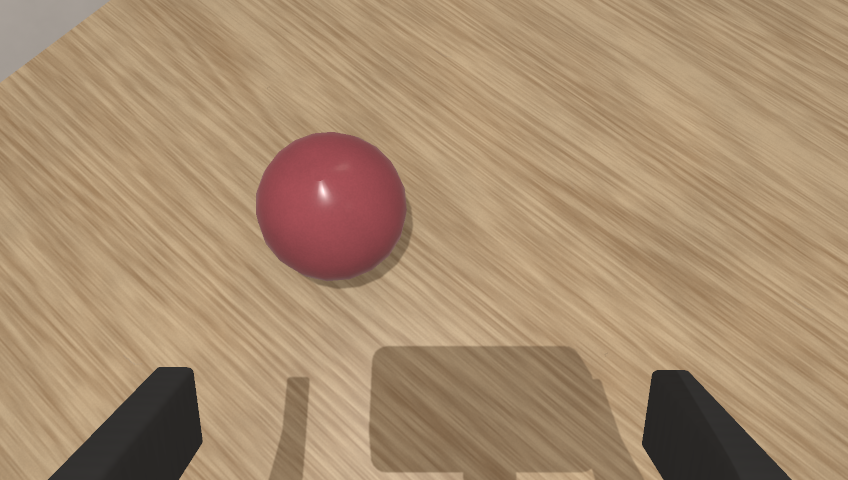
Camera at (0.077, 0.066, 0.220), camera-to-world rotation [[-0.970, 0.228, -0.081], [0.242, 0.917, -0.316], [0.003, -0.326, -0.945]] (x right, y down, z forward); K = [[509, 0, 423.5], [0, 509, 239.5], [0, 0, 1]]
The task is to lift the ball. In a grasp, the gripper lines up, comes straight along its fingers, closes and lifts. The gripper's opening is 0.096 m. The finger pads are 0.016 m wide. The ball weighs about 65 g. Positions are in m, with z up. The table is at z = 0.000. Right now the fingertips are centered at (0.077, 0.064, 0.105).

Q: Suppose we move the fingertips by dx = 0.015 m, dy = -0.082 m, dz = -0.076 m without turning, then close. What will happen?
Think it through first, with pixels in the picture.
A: Open fingertips: (218, 211) and (456, 213)
Their height above the table: 0.029 m
Way in: clear.
The fingers overlap it by 0.029 m from their tips.
Width at the pads: 0.058 m
Once gripped, the pads press on it about 5° from head-on.
Weight: about 65 g
Center of mass: (333, 207)
The pads can hold that.
Answer: It's held firmly, and lifts cleanly.

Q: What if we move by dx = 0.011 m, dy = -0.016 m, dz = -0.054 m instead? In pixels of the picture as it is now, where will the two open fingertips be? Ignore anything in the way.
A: (230, 365) and (526, 367)

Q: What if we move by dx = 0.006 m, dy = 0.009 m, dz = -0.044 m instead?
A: (243, 447) and (574, 449)

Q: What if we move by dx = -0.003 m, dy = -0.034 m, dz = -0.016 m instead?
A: (223, 273) and (583, 276)

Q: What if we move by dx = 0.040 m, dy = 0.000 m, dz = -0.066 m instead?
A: (159, 440) and (449, 442)

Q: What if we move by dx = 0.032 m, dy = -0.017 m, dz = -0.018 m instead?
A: (97, 370) and (474, 372)
